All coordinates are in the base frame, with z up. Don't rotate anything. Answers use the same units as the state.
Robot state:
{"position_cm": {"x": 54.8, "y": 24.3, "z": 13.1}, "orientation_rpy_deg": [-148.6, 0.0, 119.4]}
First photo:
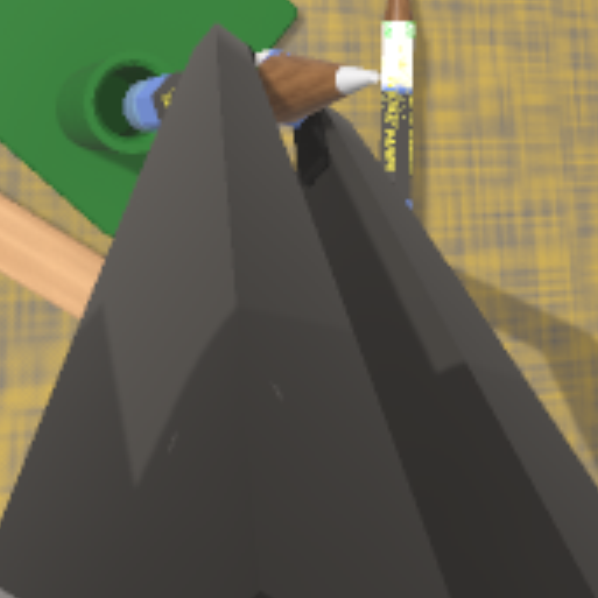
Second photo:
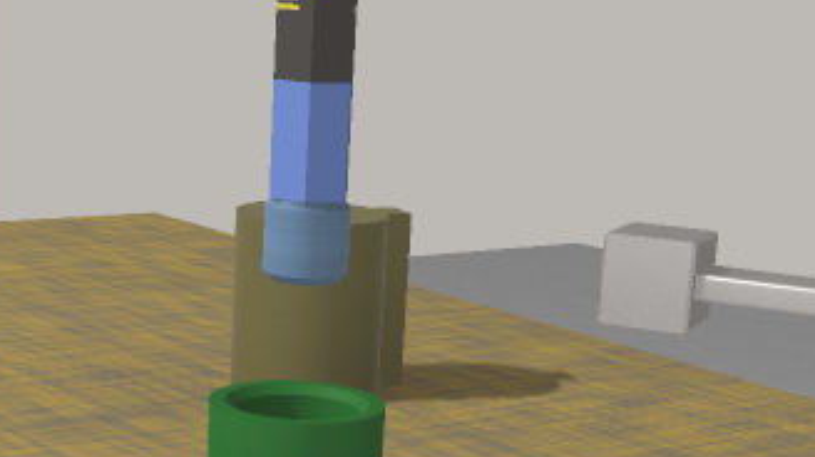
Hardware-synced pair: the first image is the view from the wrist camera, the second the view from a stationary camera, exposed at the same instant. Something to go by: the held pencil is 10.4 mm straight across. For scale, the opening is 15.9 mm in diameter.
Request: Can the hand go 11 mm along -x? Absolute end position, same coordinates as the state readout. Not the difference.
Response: {"x": 53.7, "y": 24.3, "z": 13.1}
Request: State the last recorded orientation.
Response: [-148.6, 0.0, 119.4]
